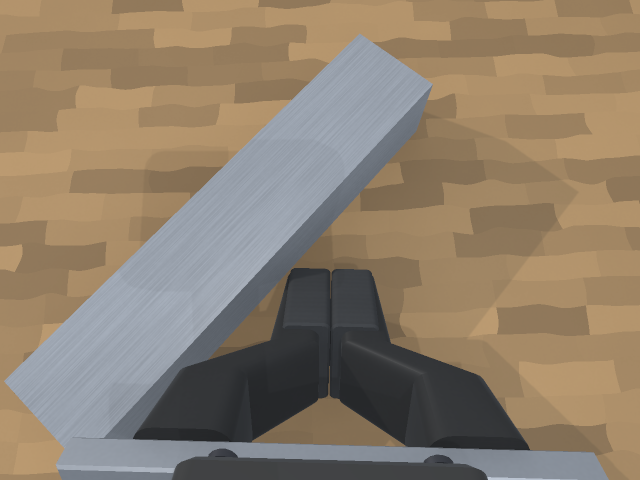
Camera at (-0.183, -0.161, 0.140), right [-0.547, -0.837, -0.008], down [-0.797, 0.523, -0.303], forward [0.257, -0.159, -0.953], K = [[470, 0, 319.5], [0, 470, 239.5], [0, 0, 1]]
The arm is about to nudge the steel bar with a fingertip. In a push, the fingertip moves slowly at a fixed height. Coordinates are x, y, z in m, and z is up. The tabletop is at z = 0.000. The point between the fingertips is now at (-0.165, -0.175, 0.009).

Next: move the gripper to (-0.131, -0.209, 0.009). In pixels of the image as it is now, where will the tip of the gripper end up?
(363, 152)

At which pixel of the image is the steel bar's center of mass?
(247, 233)

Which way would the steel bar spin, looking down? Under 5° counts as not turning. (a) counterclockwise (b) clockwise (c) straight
a

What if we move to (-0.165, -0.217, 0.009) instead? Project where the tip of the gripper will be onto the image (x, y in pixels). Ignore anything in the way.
(449, 226)
